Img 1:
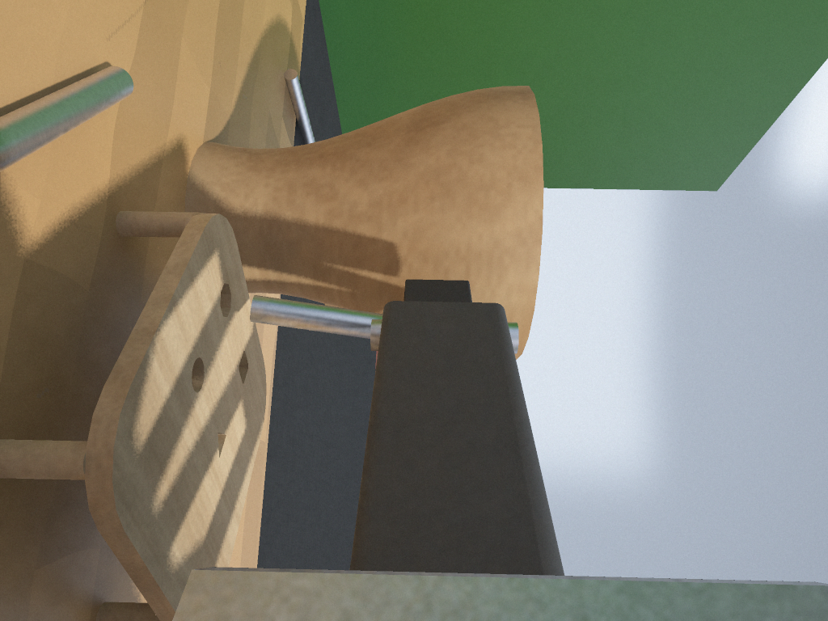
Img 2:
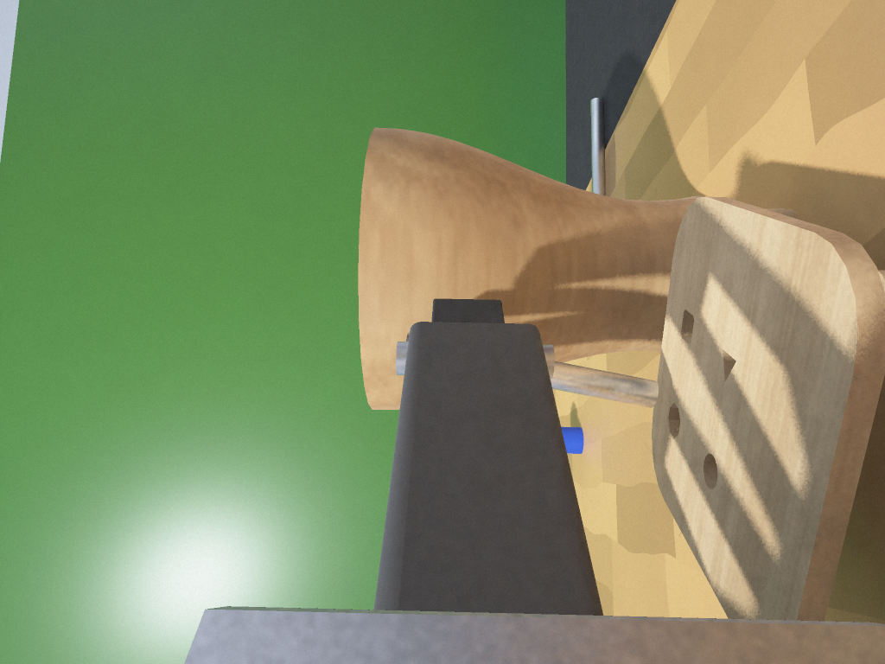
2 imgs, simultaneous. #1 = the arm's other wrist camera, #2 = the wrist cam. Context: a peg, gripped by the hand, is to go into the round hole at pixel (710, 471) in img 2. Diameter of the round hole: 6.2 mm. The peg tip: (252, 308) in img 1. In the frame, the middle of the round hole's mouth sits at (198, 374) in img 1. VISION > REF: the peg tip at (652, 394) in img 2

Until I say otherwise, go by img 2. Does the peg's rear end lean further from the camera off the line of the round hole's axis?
no
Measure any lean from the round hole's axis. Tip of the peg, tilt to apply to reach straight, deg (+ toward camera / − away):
4°
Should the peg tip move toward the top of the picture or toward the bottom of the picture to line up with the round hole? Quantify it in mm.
14.2 mm down
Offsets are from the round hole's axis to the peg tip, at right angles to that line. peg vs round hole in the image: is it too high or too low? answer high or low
high
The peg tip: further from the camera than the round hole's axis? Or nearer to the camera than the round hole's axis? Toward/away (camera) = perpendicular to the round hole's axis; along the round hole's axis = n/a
further
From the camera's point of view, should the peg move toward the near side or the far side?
Toward the near side.
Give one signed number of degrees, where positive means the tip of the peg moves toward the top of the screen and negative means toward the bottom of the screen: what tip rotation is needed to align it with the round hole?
9
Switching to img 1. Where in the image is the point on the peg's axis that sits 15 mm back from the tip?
(323, 318)
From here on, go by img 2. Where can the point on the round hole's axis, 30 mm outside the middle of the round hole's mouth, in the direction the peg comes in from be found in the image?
(539, 467)
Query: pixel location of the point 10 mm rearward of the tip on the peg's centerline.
(605, 385)
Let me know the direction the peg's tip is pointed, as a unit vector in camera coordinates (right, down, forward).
[0.98, 0.19, 0.04]
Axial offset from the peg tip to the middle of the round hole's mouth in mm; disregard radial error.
4.1 mm
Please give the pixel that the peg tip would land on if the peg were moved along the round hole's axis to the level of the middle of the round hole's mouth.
(672, 394)
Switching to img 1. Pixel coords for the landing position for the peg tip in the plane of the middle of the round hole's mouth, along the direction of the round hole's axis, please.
(233, 307)
